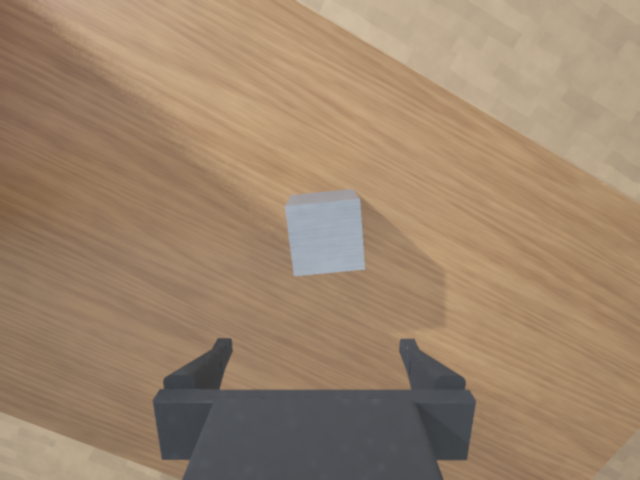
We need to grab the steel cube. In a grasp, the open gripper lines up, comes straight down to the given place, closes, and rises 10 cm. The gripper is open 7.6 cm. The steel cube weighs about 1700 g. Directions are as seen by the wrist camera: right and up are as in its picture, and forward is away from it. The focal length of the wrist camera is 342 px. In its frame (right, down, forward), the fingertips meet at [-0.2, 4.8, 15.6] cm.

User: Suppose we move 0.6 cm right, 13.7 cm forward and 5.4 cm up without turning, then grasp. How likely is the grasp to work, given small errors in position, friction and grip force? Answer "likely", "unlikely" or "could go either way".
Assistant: could go either way
